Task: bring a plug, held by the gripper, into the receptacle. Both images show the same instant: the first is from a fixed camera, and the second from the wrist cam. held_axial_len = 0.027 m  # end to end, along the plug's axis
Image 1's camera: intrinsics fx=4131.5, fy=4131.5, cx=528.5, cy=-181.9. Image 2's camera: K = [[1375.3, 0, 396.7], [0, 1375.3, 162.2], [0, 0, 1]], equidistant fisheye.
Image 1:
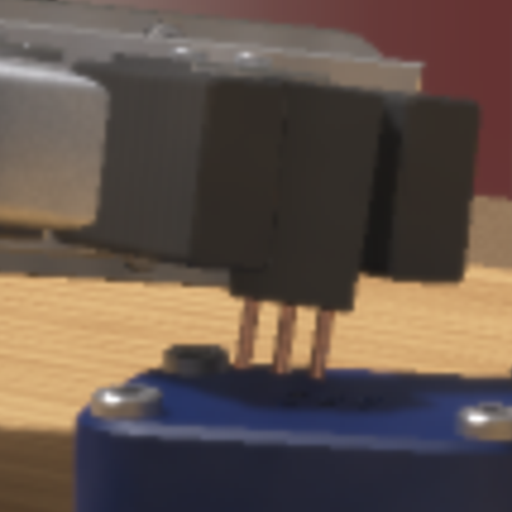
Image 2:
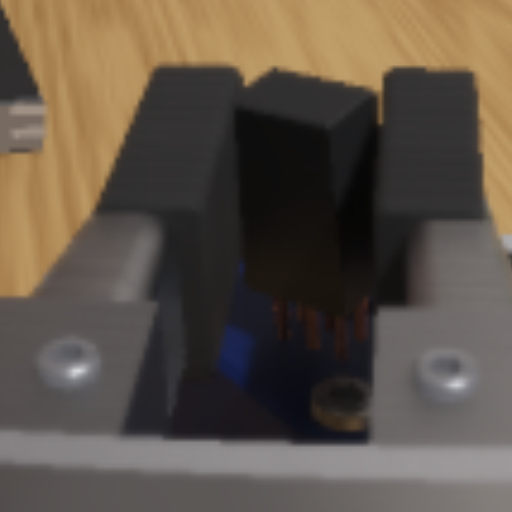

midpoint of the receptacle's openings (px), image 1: (329, 400)
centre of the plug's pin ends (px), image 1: (279, 372)
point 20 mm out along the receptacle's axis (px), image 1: (333, 183)
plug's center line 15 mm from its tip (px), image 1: (302, 213)
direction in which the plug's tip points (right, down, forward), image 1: [-0.14, 0.98, -0.11]
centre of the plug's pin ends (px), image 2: (323, 337)
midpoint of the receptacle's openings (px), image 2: (332, 295)
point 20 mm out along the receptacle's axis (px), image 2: (356, 126)
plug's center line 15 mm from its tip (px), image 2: (310, 209)
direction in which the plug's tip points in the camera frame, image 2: [0.05, 0.87, 0.49]
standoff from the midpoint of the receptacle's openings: 0.1 cm
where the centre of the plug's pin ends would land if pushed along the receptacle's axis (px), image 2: (321, 345)
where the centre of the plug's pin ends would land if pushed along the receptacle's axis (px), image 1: (279, 383)
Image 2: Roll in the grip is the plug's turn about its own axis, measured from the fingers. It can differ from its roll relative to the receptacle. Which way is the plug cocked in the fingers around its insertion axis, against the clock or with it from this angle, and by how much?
With the clock, 29°
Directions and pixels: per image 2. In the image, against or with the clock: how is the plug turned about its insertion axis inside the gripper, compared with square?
with the clock
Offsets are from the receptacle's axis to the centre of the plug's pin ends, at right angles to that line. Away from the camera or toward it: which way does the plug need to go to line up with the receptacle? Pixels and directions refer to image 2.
away
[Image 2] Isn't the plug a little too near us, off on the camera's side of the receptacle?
Yes
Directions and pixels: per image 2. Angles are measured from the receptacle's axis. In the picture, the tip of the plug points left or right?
right
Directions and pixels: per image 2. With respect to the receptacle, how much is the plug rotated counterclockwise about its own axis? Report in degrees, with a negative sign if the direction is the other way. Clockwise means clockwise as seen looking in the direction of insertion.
17
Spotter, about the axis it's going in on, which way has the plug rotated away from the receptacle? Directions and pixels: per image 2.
Counterclockwise
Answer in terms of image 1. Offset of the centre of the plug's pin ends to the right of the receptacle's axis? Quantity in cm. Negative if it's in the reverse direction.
-0.5
